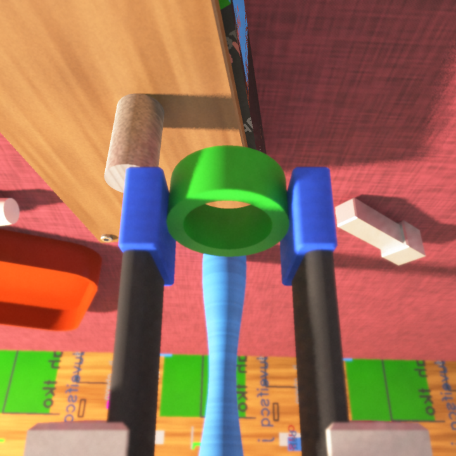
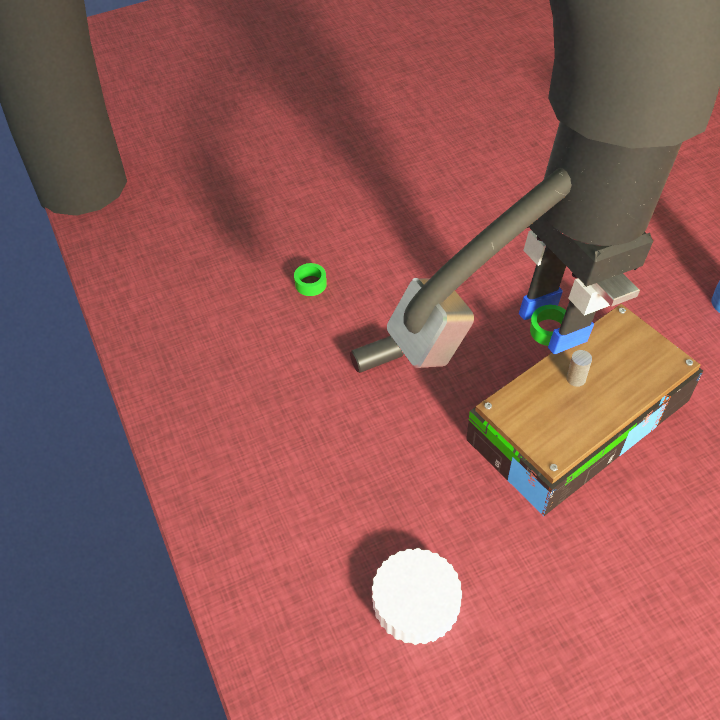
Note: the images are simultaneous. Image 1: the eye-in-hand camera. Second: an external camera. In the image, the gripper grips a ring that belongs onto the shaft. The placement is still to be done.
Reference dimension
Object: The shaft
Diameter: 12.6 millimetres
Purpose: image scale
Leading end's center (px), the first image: (228,184)
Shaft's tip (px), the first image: (130,180)
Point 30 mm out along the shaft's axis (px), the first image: (113,296)
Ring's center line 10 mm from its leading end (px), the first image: (227,222)
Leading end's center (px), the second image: (549,330)
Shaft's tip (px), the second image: (582,357)
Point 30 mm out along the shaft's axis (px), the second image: (590,328)
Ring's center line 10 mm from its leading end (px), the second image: (551,321)
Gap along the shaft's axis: 0.0073 m
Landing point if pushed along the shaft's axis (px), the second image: (548,337)
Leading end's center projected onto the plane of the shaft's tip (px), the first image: (228,157)
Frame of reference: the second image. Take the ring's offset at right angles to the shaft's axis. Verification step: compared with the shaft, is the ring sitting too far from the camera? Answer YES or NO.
YES
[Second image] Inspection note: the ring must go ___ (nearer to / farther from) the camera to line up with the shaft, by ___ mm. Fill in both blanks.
Nearer to, 9.6 mm
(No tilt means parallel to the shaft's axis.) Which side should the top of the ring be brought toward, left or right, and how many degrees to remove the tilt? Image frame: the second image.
Right, 2°
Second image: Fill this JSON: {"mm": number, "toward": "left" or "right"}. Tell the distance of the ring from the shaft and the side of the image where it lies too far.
{"mm": 23.7, "toward": "left"}
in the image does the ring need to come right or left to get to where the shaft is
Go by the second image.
right
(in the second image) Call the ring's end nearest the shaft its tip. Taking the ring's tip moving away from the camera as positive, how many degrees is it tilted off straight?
2°
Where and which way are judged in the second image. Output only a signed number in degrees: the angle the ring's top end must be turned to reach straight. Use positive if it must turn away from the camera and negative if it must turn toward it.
2
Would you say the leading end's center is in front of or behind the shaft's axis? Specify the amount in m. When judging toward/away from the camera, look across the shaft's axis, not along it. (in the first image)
0.0125 m in front
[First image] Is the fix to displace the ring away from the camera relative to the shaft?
Yes
